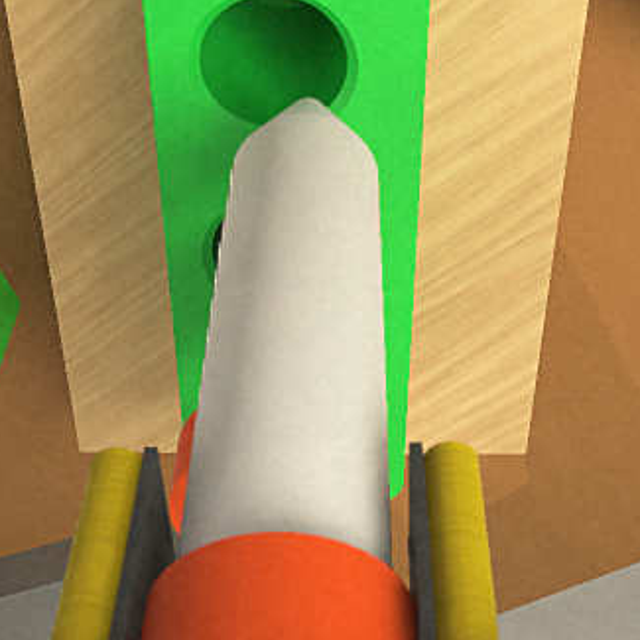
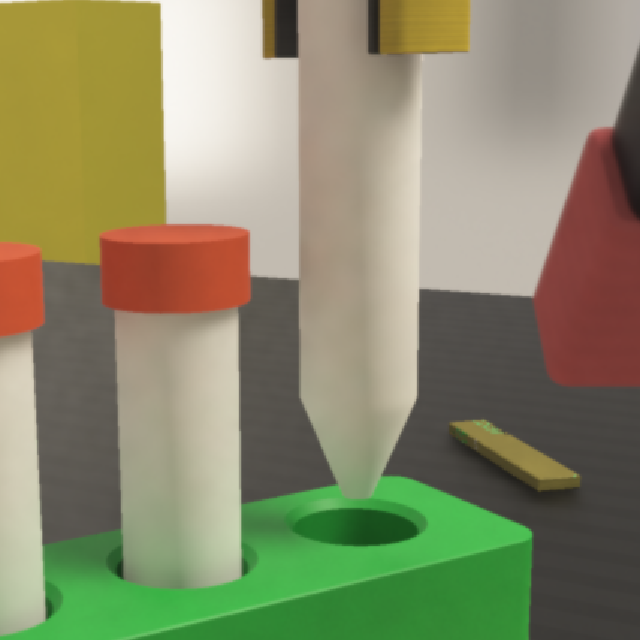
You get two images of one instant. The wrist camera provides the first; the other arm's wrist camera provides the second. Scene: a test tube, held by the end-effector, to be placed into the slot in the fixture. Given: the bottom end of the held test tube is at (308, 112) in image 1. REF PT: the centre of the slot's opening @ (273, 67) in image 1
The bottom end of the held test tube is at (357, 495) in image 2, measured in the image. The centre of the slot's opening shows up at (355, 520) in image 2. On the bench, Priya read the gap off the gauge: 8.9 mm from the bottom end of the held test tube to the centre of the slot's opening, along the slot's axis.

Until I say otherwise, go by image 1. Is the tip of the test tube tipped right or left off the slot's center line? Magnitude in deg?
0°
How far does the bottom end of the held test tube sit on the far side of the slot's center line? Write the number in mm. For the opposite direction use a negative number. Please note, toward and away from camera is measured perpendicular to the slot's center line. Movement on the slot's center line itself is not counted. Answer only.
4.0
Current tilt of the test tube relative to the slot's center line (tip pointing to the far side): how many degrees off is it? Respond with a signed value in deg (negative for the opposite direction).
0
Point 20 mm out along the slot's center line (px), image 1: (268, 122)
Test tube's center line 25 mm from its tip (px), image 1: (304, 187)
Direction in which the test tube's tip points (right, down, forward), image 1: [0.00, -0.59, 0.81]
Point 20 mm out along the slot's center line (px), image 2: (356, 436)
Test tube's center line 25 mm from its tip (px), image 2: (357, 384)
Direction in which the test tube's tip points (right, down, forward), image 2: [0.03, 0.97, 0.22]
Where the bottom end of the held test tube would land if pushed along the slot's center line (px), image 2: (357, 533)
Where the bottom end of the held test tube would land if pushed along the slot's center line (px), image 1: (309, 89)
